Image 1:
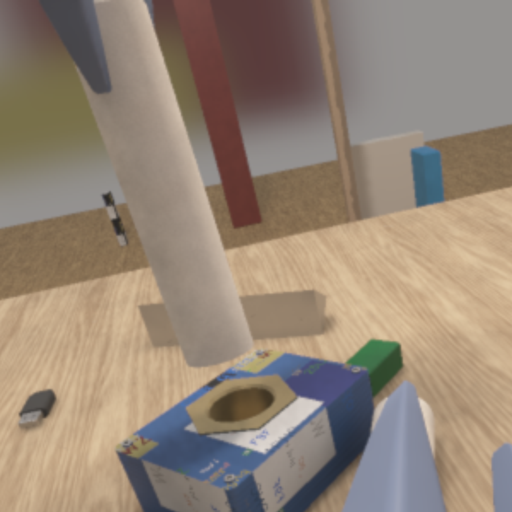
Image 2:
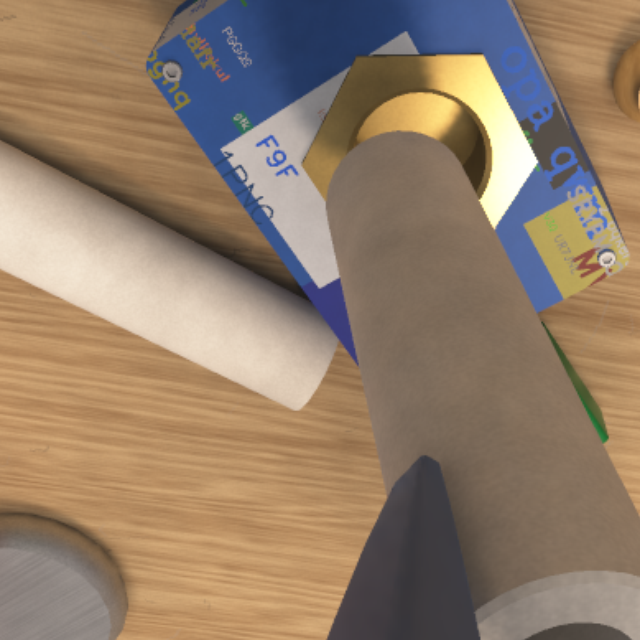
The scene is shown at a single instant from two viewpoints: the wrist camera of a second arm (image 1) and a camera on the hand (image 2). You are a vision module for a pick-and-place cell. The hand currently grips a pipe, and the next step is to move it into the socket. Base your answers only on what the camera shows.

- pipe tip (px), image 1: (220,353)
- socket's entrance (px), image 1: (240,402)
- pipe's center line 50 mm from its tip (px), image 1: (183,245)
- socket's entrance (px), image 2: (419,163)
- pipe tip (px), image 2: (398,203)
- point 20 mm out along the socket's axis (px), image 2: (421,197)
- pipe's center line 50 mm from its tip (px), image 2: (437,314)
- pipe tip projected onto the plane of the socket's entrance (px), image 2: (397,150)
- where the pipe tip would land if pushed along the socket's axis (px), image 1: (237,409)
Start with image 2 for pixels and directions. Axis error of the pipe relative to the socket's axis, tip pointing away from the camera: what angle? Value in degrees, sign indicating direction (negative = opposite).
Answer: 0
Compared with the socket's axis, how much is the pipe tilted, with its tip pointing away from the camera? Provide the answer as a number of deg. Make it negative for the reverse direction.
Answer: 0
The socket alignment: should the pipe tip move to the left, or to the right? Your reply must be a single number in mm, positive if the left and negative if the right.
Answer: -5.2
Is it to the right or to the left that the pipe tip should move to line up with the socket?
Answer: right
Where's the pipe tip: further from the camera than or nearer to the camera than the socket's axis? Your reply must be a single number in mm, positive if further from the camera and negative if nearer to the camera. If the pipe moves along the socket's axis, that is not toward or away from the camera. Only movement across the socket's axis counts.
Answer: -3.5
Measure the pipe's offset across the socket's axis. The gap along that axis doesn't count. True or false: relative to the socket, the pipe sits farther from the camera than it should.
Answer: False
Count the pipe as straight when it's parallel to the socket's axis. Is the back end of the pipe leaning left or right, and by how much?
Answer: Right, 8°
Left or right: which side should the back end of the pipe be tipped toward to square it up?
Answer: Left
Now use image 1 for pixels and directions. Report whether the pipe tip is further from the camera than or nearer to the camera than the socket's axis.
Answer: nearer
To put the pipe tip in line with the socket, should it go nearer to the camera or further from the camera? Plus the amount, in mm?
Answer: further, 5.8 mm
